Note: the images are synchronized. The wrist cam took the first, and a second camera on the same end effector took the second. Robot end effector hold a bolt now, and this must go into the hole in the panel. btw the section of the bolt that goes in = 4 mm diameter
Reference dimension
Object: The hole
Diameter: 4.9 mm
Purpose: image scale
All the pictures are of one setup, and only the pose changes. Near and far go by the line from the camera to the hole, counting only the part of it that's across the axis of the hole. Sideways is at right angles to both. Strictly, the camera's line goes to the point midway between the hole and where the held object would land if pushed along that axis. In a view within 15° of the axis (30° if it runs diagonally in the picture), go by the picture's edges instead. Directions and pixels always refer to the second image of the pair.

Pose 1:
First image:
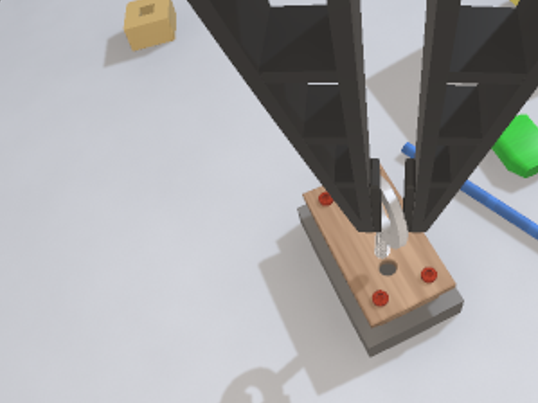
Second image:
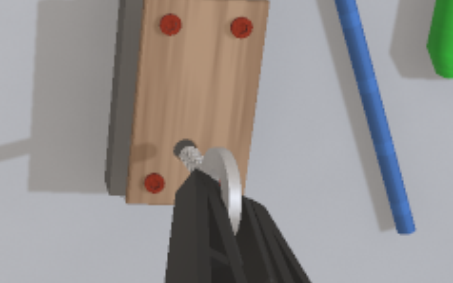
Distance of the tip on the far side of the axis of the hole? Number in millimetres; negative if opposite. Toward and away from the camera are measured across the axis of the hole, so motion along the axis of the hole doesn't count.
-1.9
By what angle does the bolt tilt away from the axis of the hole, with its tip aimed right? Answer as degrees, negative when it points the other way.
-2
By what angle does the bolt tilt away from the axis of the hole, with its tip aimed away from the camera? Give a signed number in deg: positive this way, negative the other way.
-3
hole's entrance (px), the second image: (185, 150)
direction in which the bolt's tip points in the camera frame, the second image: [-0.09, -0.31, 0.95]
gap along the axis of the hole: 6.6 mm

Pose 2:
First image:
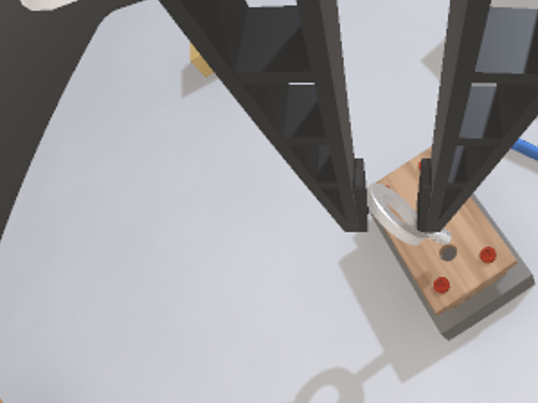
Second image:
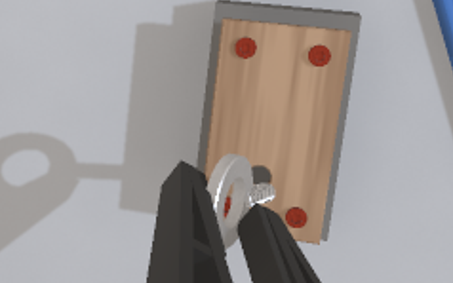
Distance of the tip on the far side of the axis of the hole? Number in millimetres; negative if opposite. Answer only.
0.5
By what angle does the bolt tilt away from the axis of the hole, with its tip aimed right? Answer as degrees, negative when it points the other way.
19
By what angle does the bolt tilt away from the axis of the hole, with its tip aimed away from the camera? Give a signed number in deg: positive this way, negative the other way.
10
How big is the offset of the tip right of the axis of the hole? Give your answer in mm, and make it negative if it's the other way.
1.7
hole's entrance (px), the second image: (259, 177)
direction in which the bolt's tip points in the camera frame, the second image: [0.58, 0.02, 0.81]
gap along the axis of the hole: 8.7 mm

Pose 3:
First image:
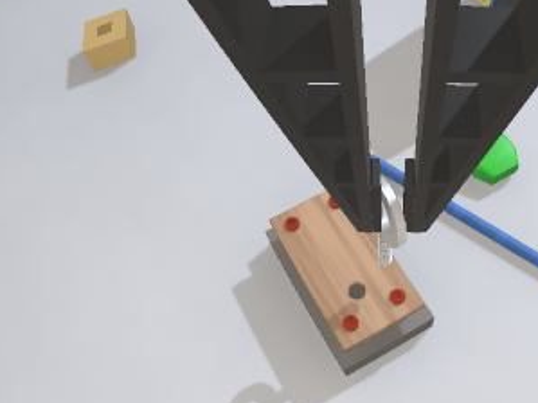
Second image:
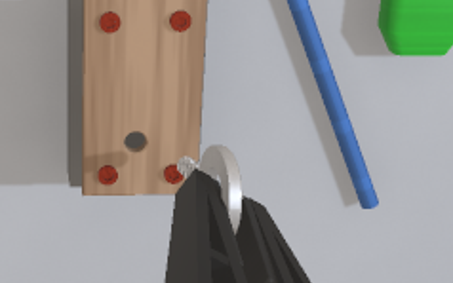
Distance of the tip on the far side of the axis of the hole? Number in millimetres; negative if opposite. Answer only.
3.6
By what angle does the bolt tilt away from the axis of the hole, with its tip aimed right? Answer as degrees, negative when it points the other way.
-9
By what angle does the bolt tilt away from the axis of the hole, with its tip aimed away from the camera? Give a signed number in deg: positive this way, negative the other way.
6
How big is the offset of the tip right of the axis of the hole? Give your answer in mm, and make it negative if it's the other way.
8.2
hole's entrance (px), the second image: (135, 142)
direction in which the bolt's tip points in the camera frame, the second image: [-0.11, -0.18, 0.98]
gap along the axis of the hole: 11.5 mm

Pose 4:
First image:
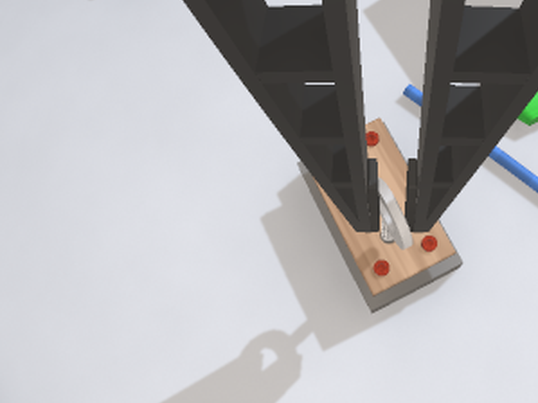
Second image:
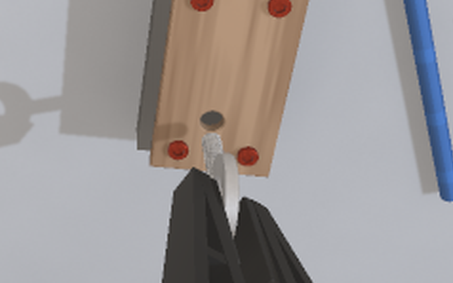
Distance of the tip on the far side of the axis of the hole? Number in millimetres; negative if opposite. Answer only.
0.9
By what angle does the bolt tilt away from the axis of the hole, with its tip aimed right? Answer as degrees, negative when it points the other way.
-1
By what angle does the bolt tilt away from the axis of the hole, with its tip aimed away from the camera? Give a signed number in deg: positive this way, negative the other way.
-1
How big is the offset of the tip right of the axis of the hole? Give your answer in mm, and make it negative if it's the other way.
-0.7
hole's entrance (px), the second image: (211, 121)
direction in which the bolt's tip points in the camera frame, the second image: [0.08, -0.51, 0.86]
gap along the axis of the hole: 5.5 mm

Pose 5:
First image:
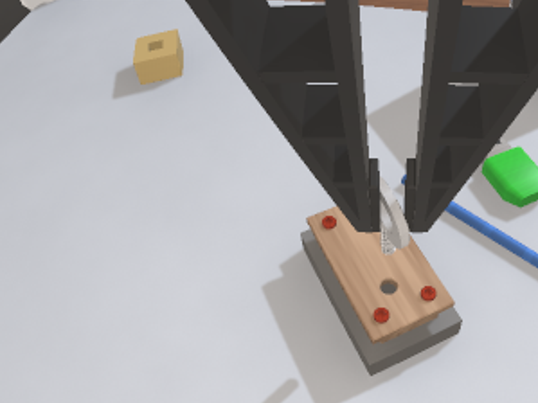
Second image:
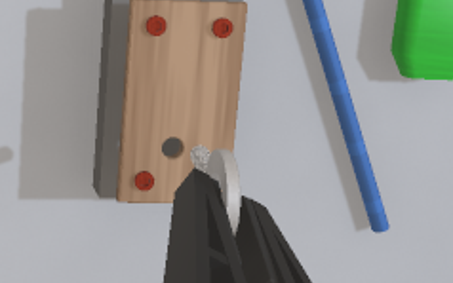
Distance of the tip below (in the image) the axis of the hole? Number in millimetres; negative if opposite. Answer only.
-3.0
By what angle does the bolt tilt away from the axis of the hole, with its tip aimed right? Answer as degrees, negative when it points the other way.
5
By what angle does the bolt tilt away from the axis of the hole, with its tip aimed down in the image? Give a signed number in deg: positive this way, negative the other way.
-7
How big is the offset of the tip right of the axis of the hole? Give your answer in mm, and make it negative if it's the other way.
1.6
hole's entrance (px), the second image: (172, 148)
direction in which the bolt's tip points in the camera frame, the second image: [0.00, -0.33, 0.94]
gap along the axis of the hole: 14.4 mm

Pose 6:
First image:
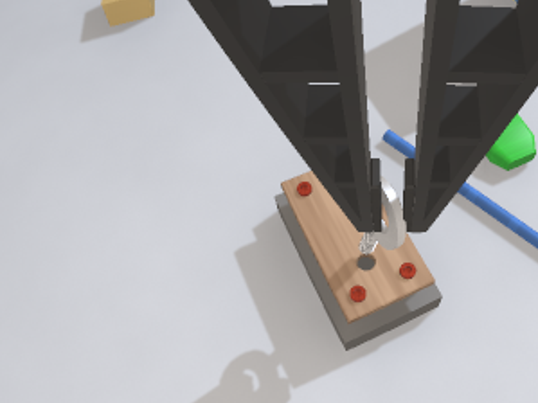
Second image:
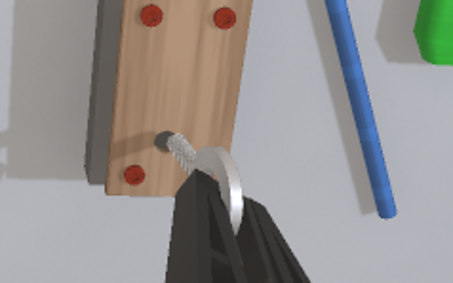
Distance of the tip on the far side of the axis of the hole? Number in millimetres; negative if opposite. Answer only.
-1.3
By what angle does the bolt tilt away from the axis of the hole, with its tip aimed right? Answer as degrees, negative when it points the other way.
-6
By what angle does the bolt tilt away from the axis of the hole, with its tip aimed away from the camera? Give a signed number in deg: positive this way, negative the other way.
-9
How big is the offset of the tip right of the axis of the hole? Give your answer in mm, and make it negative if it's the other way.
1.9
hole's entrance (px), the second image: (165, 142)
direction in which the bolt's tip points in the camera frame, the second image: [-0.21, -0.43, 0.88]
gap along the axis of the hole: 4.0 mm
